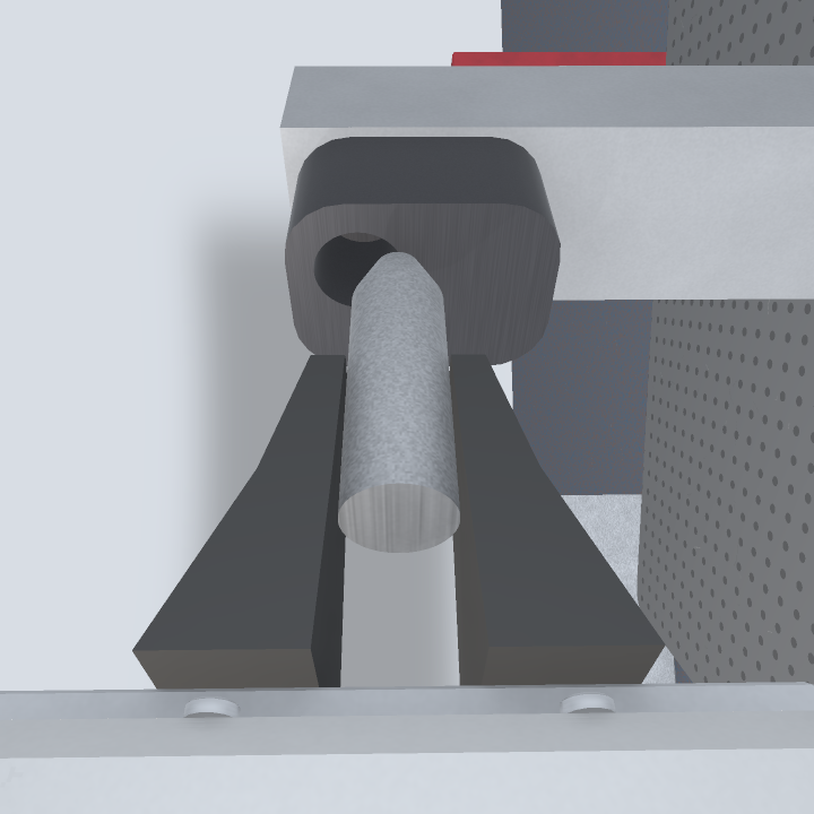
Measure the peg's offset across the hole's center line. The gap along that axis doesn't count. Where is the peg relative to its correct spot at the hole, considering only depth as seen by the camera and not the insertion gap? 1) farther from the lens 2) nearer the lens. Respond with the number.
2
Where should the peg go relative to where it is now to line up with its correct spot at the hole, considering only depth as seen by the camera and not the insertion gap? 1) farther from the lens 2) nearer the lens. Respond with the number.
1
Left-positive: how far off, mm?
-7 mm
